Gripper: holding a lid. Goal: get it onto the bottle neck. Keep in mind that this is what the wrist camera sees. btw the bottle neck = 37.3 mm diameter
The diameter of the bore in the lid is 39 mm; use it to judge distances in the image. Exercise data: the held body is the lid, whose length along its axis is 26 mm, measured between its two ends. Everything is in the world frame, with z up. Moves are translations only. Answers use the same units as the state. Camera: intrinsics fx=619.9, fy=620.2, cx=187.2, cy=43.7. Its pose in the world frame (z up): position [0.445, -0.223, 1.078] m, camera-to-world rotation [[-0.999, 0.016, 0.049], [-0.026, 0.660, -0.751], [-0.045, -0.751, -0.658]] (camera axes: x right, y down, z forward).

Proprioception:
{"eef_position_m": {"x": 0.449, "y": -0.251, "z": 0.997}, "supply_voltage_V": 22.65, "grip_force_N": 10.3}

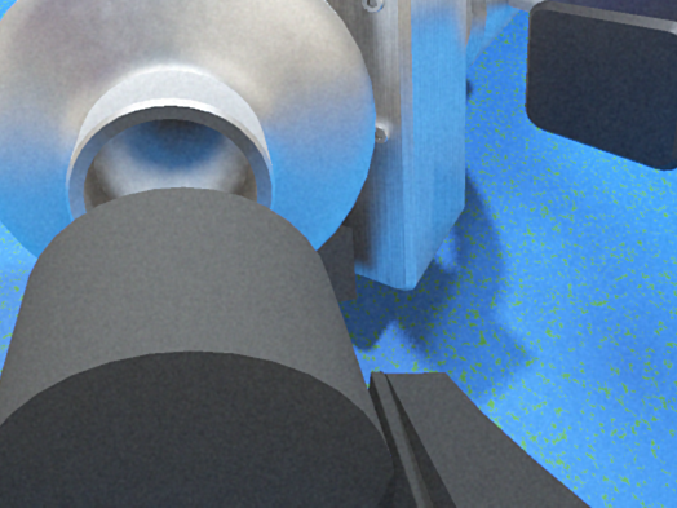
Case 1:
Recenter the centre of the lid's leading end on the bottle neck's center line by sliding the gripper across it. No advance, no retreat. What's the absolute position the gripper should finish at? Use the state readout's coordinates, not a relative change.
{"x": 0.450, "y": -0.253, "z": 1.001}
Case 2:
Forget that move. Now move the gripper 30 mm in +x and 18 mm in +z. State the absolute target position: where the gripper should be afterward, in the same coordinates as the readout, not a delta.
{"x": 0.479, "y": -0.251, "z": 1.015}
